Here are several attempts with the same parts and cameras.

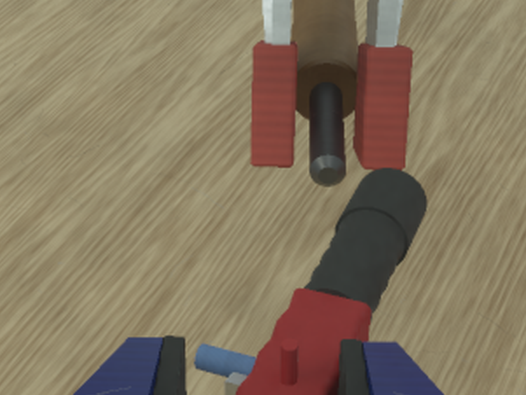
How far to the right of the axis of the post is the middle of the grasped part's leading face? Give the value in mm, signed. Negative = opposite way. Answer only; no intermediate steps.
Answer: 9.5
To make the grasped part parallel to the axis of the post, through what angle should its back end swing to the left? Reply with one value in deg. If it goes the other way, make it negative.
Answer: -18
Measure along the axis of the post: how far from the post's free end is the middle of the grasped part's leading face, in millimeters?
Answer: 10.8 mm

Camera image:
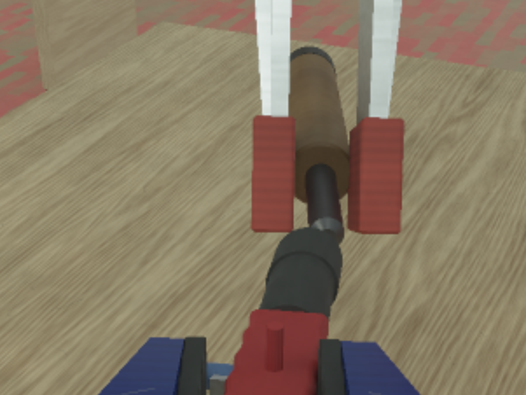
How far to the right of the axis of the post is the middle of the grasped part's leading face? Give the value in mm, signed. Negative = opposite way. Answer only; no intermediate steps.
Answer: -3.3
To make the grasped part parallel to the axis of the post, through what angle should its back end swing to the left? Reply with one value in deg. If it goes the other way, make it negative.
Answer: -6
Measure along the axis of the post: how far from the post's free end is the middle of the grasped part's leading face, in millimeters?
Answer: 8.3 mm

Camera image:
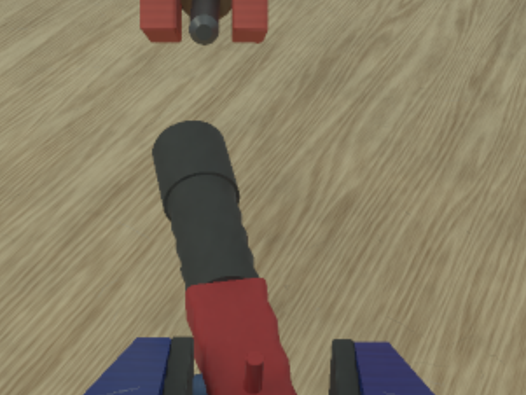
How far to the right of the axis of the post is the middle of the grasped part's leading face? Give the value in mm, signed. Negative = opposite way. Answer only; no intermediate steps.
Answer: -1.2
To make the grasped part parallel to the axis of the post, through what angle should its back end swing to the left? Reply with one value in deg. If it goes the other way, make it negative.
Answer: 12
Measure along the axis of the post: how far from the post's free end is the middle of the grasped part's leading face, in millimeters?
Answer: 55.9 mm

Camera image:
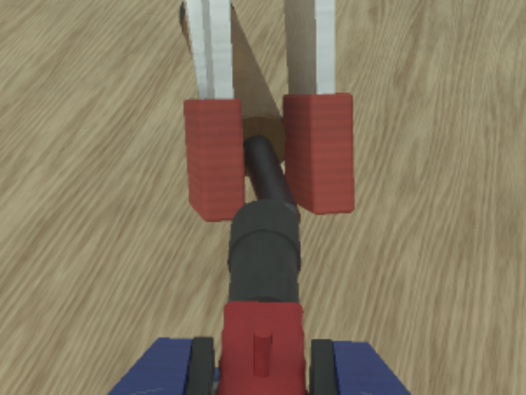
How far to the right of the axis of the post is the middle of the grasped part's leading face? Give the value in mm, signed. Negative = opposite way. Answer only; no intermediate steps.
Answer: -3.2
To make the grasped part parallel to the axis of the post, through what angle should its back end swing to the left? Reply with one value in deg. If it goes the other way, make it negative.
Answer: -8
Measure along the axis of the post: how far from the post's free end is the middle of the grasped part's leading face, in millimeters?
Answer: 3.4 mm

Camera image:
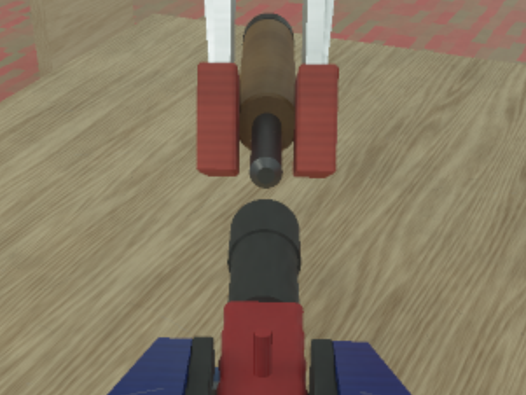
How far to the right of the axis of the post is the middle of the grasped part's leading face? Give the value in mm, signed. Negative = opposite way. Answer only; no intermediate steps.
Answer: 0.0
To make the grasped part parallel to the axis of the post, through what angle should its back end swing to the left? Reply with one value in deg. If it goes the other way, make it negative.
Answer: 0
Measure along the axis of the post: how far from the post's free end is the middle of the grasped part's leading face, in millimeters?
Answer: 23.4 mm

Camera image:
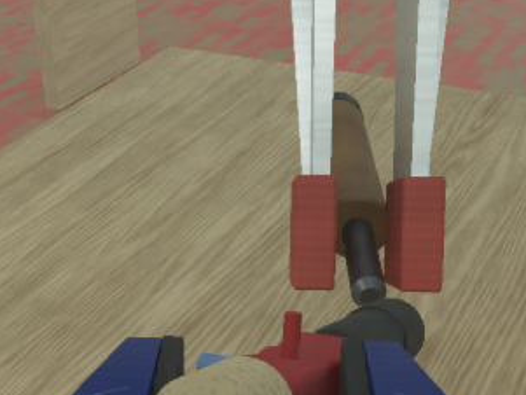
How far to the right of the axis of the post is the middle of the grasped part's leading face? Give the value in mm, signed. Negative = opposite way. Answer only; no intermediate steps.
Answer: 2.4
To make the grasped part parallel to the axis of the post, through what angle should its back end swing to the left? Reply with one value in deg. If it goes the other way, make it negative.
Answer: -17
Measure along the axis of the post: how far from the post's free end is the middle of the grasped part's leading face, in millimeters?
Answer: 8.8 mm

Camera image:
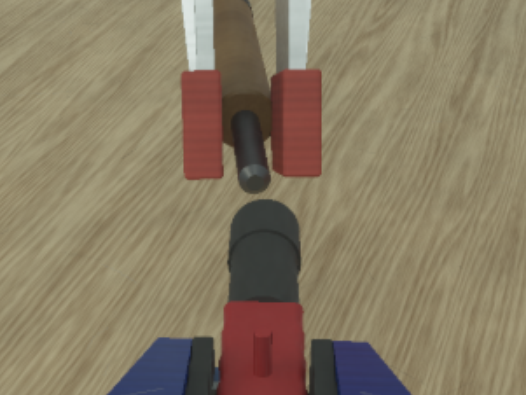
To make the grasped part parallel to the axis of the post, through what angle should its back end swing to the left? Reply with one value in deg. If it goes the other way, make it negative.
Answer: -4
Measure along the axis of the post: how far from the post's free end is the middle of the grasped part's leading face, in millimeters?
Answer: 25.2 mm

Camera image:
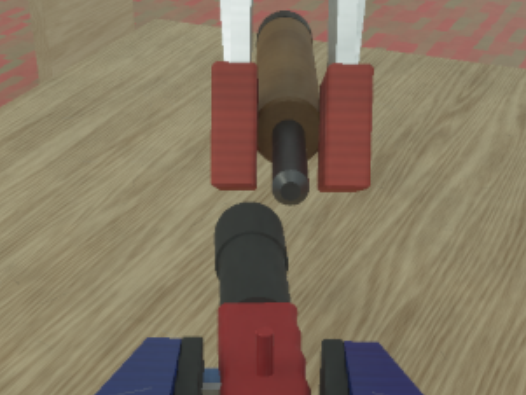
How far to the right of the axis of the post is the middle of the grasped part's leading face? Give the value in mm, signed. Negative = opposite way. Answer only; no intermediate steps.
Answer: -6.4
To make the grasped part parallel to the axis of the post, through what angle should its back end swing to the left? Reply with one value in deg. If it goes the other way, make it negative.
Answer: 3
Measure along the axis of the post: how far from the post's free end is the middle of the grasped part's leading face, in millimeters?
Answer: 1.5 mm
